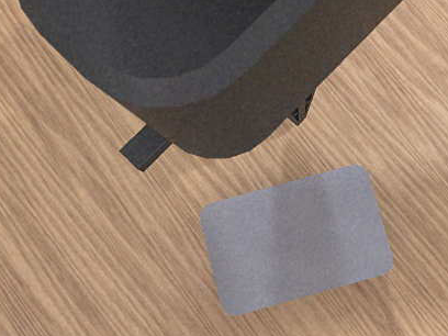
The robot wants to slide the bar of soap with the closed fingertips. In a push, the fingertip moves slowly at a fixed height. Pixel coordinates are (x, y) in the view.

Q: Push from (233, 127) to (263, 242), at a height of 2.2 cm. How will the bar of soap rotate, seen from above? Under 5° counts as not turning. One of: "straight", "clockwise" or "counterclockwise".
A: counterclockwise
